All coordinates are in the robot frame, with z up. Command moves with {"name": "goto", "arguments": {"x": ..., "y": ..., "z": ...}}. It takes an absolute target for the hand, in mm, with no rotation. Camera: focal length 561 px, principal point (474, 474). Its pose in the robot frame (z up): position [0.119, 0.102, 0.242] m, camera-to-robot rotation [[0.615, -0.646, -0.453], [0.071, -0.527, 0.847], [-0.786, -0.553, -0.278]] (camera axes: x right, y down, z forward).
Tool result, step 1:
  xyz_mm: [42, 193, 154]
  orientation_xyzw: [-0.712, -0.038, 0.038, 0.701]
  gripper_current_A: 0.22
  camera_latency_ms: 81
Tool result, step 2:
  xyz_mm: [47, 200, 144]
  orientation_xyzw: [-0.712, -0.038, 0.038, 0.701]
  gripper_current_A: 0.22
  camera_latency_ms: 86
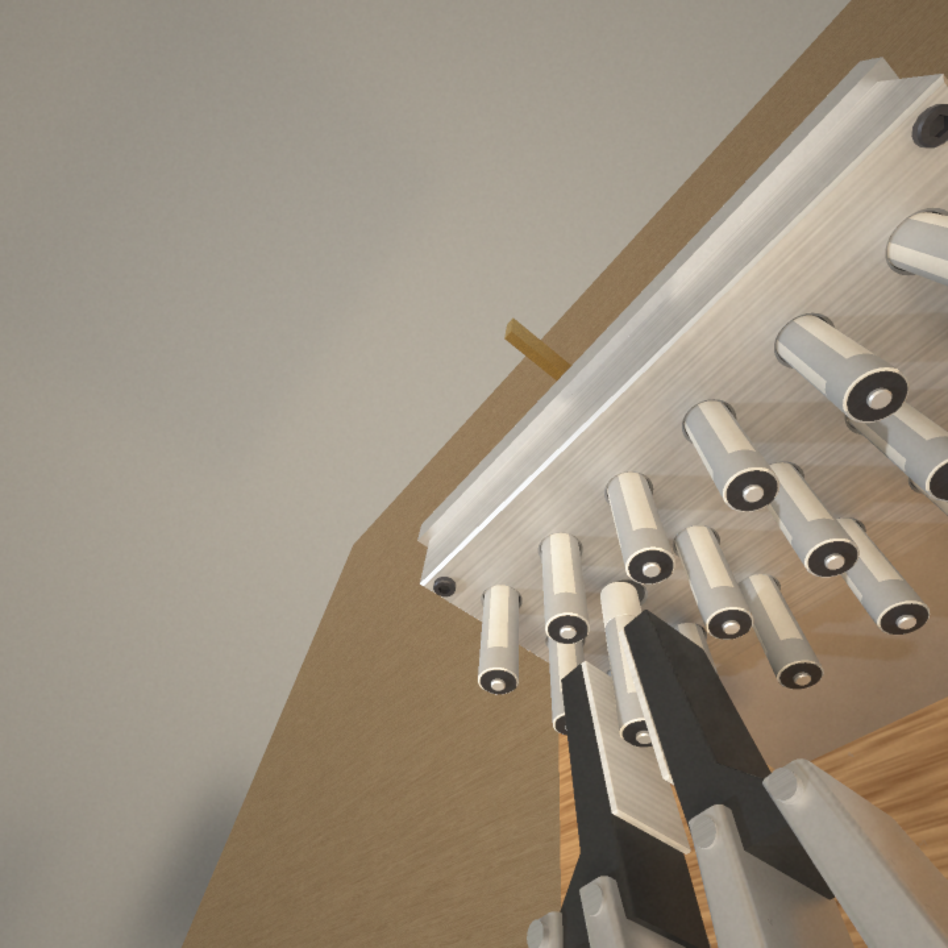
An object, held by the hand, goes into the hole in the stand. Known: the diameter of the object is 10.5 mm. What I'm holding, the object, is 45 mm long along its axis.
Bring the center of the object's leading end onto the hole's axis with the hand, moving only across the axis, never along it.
{"name": "goto", "arguments": {"x": 47, "y": 200, "z": 141}}

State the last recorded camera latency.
86 ms

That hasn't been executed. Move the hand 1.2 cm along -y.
{"name": "goto", "arguments": {"x": 47, "y": 188, "z": 144}}
